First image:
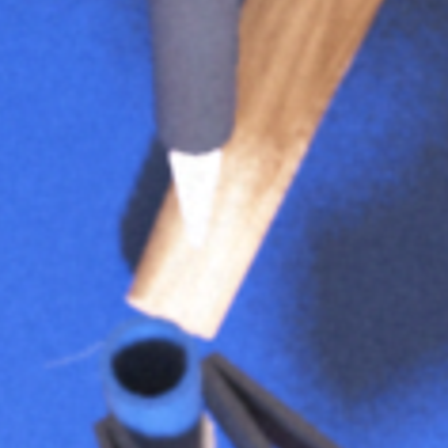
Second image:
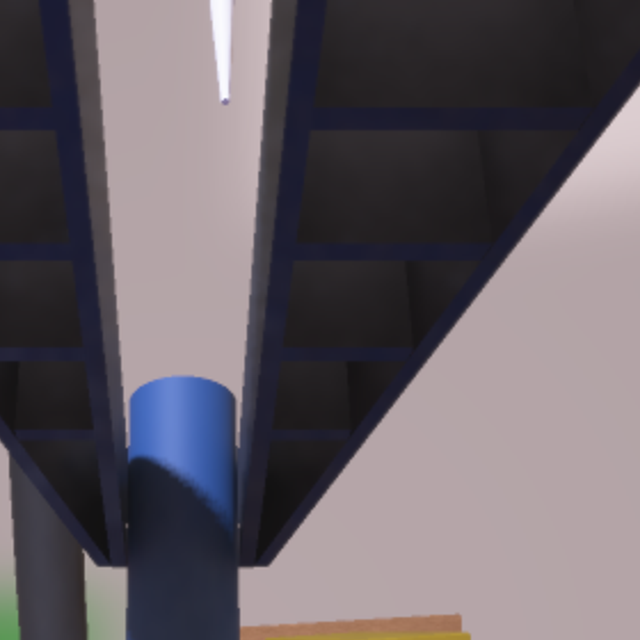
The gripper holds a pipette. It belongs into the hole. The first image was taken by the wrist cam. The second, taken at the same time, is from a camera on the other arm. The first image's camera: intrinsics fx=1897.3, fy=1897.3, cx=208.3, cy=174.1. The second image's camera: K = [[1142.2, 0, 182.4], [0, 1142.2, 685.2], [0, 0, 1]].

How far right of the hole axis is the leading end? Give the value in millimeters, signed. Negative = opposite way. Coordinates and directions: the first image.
7

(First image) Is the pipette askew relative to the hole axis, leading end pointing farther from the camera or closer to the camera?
Farther

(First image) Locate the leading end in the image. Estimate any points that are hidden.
(196, 241)

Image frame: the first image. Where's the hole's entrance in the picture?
(149, 361)

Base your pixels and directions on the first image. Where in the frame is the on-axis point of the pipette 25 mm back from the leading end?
(195, 158)

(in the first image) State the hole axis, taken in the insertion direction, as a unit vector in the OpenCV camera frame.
[0.01, 0.43, 0.90]

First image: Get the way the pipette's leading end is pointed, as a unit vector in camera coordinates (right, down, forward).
[0.00, 0.36, 0.93]

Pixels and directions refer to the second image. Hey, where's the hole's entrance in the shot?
(182, 404)

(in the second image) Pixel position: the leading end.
(225, 101)

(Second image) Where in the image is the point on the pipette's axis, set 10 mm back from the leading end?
(223, 34)

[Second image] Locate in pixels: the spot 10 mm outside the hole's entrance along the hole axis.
(182, 332)

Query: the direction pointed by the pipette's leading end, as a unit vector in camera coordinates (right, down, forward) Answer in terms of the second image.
[0.02, 0.98, -0.20]

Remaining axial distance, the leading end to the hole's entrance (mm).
41 mm

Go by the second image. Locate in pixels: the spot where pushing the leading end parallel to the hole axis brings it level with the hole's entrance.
(229, 386)

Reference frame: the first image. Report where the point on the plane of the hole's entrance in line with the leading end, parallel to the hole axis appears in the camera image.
(202, 366)
